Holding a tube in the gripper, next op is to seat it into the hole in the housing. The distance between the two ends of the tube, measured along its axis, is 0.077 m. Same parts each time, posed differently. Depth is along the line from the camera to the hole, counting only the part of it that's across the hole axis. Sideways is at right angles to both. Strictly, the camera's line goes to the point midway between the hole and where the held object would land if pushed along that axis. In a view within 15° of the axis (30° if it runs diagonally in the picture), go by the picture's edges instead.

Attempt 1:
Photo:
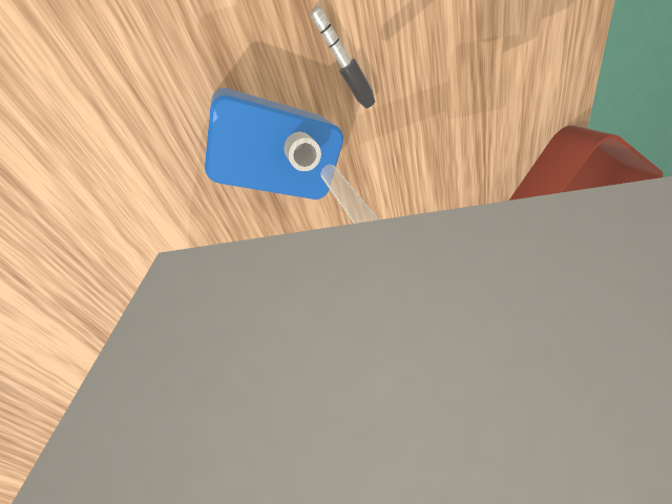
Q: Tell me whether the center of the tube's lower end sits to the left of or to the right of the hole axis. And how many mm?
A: Right, 3.4 mm

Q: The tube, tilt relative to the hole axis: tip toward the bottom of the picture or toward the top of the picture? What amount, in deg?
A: Up, 6 degrees

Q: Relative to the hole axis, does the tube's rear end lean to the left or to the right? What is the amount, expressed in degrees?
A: Right, 2 degrees

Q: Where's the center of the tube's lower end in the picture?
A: (329, 172)

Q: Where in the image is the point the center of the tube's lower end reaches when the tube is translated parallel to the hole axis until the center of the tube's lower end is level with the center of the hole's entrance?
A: (311, 153)

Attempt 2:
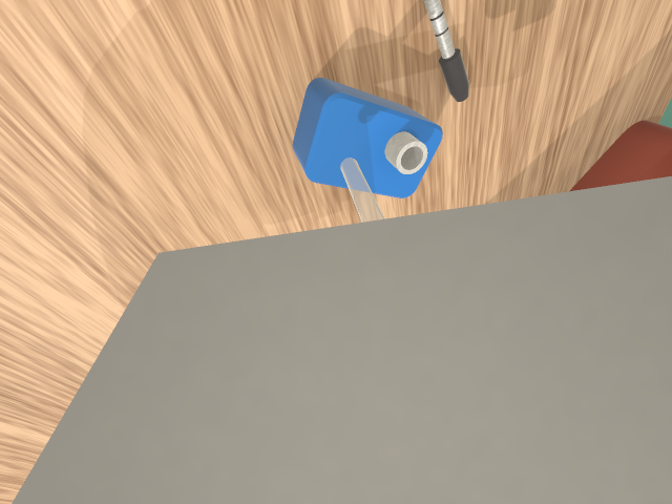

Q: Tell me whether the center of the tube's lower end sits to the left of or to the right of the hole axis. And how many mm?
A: Left, 20.9 mm

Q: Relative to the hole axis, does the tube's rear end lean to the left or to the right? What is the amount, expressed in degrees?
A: Left, 6 degrees

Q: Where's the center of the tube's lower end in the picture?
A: (349, 165)

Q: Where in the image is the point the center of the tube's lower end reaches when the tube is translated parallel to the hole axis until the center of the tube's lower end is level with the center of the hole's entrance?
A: (342, 158)
